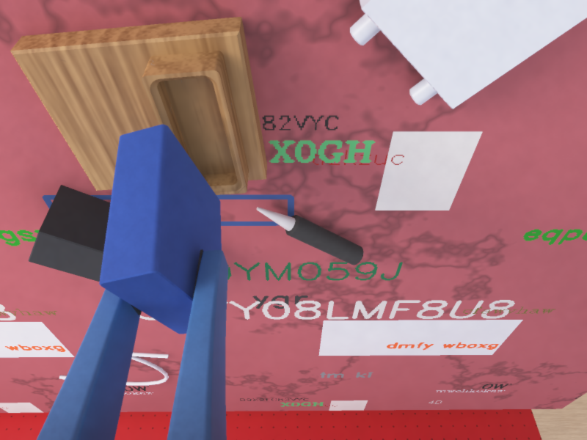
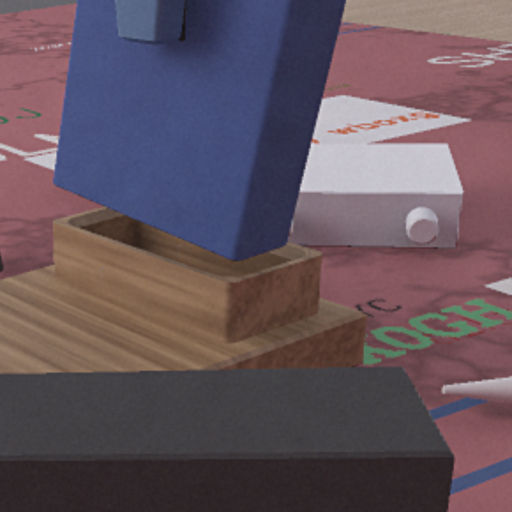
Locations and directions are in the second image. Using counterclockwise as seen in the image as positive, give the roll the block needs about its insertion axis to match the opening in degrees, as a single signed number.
-9.2
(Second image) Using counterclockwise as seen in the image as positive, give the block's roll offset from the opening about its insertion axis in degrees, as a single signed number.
9.2
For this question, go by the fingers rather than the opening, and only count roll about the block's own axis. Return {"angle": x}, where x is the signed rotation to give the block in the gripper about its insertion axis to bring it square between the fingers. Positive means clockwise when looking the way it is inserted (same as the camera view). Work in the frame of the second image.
{"angle": 8.9}
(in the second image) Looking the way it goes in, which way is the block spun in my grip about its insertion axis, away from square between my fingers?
Counterclockwise
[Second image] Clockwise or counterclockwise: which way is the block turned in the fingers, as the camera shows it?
counterclockwise
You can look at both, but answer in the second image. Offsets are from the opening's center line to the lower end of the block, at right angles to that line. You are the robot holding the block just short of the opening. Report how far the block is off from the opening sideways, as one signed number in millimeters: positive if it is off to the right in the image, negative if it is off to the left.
-3.1 mm
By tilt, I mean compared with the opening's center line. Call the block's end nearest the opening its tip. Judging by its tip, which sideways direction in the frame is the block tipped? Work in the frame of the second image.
Left
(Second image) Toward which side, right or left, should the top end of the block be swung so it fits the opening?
left
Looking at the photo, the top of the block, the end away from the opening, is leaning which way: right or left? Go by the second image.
right
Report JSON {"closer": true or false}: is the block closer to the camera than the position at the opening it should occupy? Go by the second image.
{"closer": true}
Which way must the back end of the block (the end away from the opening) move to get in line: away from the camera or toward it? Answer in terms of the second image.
Away from the camera
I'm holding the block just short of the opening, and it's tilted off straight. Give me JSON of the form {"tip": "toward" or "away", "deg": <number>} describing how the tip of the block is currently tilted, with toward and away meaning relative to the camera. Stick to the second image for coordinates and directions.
{"tip": "away", "deg": 2.7}
